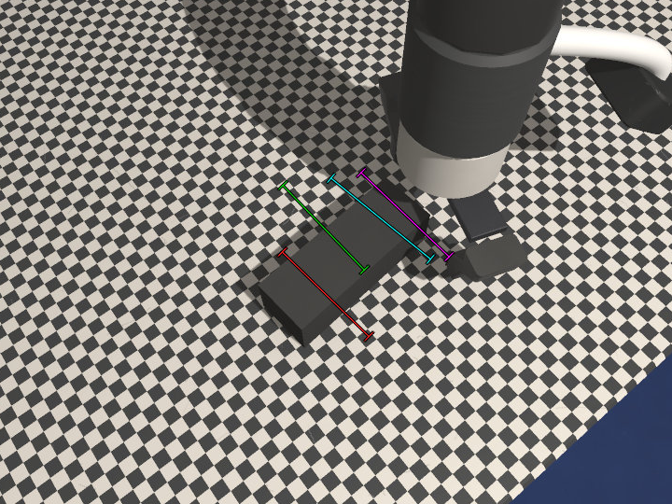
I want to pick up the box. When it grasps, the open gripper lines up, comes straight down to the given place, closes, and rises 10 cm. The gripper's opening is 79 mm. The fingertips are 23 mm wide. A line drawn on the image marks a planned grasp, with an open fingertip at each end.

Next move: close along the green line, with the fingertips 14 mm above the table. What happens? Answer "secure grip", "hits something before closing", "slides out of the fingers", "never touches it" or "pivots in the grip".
hits something before closing
